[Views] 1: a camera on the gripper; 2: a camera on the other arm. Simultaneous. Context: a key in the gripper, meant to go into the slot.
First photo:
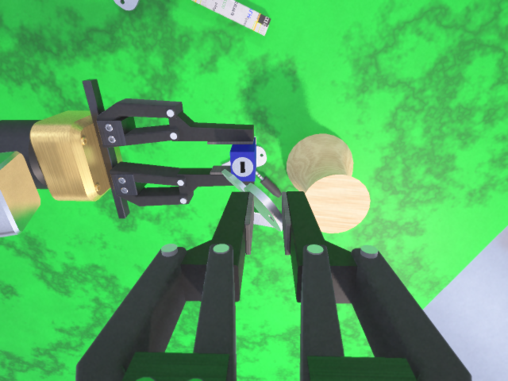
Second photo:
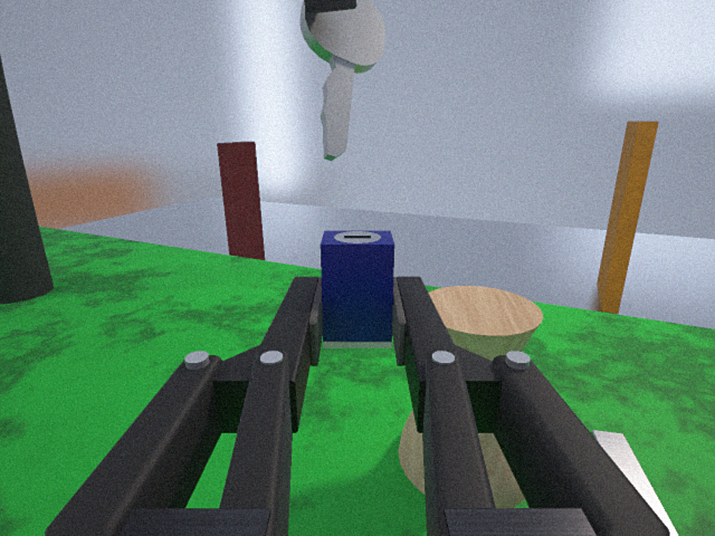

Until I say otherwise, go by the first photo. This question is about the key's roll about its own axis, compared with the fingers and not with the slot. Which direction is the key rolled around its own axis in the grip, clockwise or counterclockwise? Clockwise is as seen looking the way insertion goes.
counterclockwise

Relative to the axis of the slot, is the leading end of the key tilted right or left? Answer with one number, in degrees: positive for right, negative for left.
-34

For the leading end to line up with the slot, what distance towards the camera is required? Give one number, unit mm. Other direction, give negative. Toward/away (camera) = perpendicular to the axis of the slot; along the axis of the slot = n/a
-4

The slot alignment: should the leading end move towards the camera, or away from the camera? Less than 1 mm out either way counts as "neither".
away

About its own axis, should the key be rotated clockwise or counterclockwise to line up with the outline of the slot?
clockwise

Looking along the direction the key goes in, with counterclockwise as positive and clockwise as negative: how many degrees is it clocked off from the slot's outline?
26°
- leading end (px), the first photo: (224, 171)
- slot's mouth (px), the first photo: (242, 167)
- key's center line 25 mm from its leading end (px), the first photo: (246, 191)
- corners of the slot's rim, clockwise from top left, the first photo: (240, 161), (244, 161), (245, 172), (240, 172)
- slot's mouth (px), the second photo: (357, 237)
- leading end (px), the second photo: (329, 157)
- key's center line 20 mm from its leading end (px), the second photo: (337, 91)
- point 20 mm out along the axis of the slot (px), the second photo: (357, 167)
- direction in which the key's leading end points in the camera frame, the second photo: [-0.08, 0.96, -0.27]
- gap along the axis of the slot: 23 mm
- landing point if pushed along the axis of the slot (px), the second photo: (331, 245)
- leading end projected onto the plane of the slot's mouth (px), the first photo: (228, 156)

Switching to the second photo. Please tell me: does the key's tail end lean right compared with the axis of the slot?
yes

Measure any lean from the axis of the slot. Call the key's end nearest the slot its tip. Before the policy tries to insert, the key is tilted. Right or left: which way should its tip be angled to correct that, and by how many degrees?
Right, 6 degrees

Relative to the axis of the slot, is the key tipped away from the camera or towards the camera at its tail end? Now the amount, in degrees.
34° away
